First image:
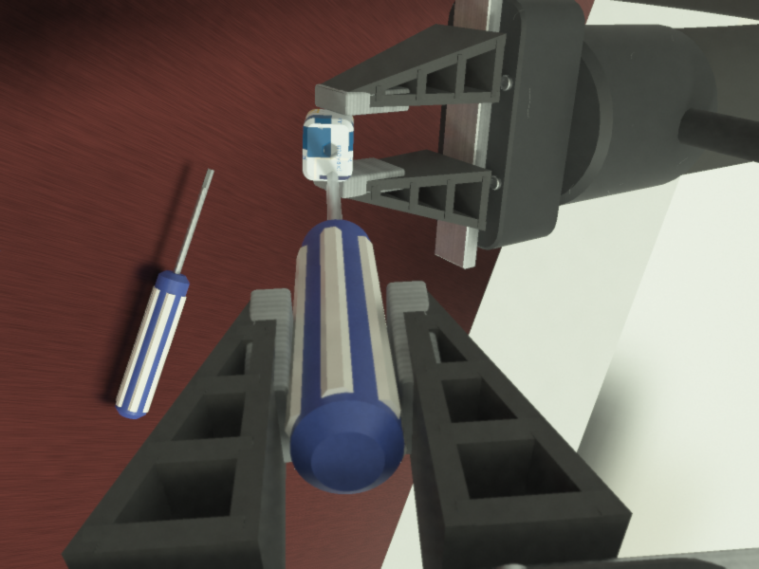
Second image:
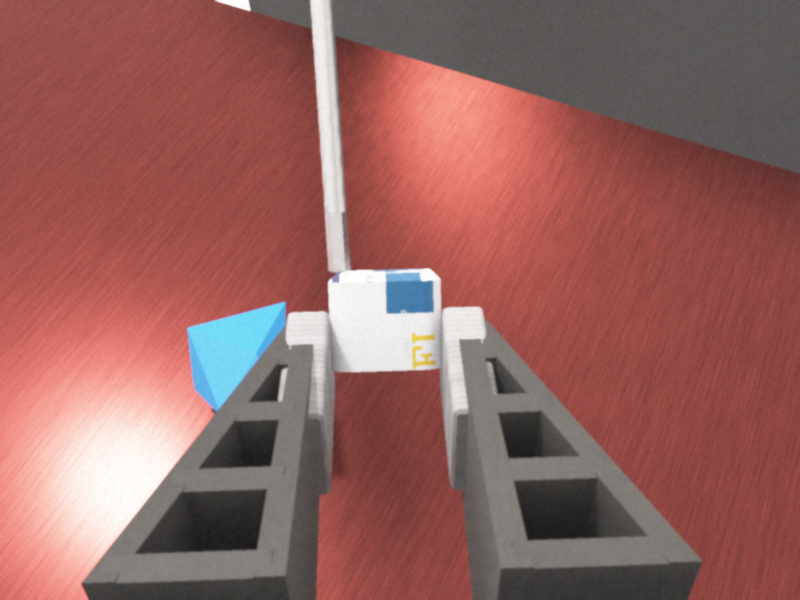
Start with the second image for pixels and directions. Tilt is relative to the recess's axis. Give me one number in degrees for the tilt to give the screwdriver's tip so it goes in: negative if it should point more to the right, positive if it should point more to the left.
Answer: +2°
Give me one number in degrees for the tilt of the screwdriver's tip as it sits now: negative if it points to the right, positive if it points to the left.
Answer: -2°
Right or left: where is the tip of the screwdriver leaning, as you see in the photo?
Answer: right
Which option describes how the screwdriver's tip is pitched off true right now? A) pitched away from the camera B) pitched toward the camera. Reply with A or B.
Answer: A
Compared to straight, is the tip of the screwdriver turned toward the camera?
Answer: No
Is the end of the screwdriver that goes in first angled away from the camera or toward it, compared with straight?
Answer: away
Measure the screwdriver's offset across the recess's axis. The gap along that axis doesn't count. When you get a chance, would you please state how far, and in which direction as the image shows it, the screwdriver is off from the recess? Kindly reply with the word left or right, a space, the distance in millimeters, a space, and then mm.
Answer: left 7.8 mm
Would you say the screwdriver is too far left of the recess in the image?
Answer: Yes
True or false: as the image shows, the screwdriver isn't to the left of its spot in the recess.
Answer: False
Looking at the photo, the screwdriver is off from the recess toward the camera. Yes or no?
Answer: Yes
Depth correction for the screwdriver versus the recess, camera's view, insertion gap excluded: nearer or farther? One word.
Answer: farther
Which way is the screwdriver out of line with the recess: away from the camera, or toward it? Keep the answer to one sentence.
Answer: It is out of line toward the camera.
